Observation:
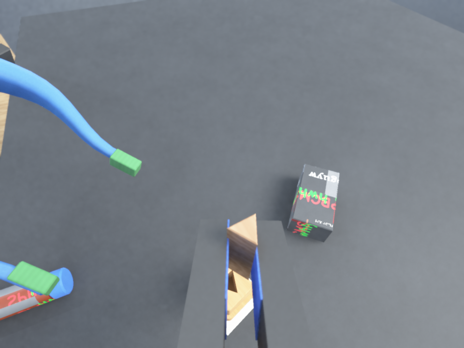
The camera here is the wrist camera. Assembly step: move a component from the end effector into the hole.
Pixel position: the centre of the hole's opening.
[228, 282]
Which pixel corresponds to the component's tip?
[241, 267]
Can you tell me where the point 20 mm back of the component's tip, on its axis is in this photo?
[243, 253]
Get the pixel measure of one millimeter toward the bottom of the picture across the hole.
1.8
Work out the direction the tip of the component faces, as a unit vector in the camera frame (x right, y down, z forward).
[-0.02, 0.61, 0.79]
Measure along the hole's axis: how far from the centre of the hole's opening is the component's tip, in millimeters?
Hard to tell from nearly end-on: probably 20 to 37 mm. A look from the side would help.
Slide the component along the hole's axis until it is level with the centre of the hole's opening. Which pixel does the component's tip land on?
[238, 283]
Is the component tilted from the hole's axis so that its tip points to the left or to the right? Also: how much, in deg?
0°
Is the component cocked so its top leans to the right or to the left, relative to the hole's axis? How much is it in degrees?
0°
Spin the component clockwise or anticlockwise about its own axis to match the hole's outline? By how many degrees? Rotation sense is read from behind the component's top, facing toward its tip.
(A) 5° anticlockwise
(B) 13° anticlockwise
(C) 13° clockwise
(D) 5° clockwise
B
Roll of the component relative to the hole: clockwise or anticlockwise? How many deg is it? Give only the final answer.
Clockwise, 13°
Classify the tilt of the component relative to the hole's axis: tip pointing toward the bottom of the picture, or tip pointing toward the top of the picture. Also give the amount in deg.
0°
